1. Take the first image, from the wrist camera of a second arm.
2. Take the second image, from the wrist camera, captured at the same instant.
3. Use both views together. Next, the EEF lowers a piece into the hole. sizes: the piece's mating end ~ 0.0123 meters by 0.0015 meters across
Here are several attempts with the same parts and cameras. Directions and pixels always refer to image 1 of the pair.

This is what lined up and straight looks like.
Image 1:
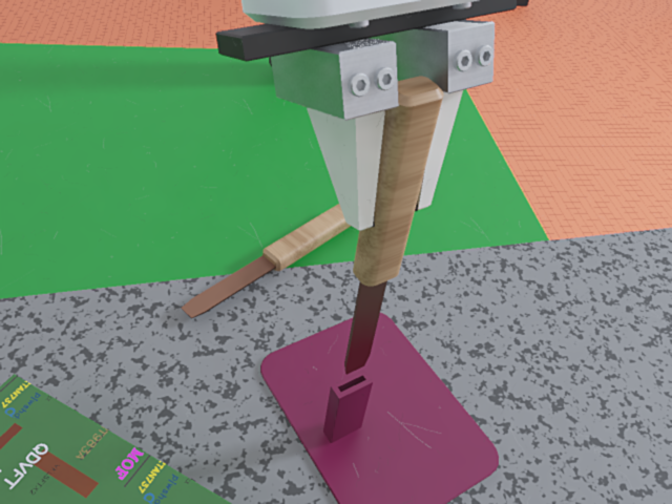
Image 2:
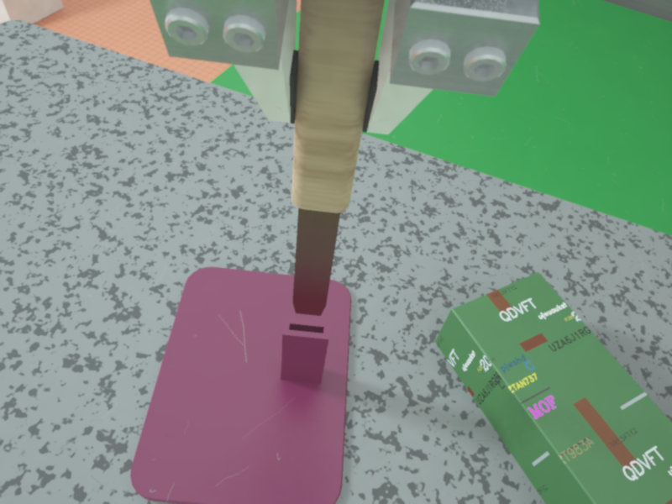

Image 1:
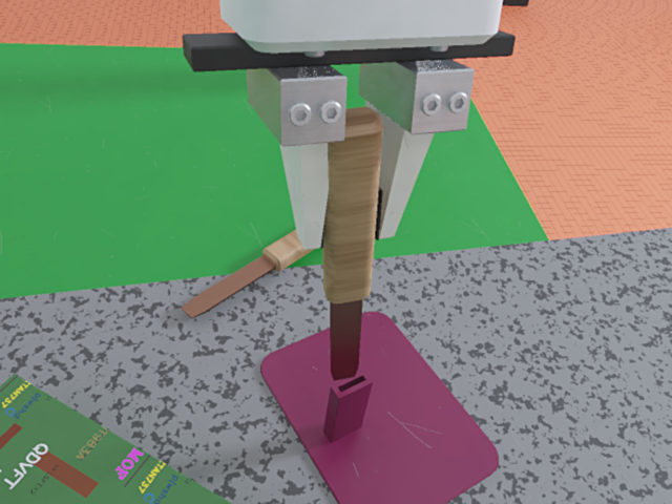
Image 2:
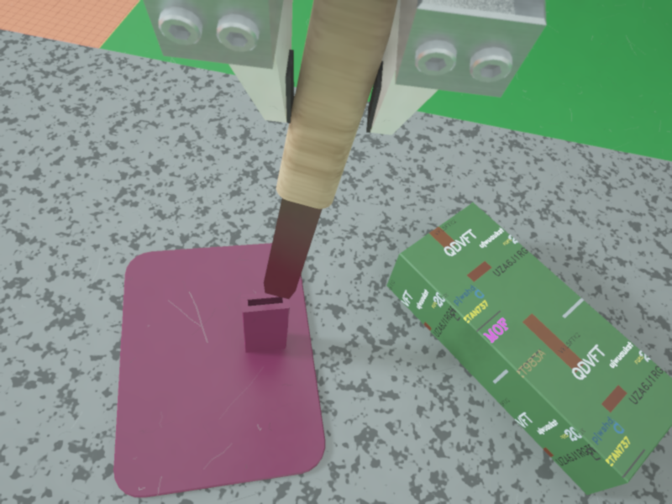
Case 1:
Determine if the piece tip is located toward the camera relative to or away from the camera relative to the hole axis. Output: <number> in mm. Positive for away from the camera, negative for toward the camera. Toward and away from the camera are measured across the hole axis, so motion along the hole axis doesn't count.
-2.2
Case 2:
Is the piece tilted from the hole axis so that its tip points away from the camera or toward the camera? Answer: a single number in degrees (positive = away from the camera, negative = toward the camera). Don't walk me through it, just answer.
4
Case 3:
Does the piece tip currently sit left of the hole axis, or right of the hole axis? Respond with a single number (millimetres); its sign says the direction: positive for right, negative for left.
-4.0
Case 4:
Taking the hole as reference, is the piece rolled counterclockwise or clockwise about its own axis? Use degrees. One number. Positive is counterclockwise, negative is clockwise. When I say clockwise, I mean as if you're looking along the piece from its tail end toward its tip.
-19
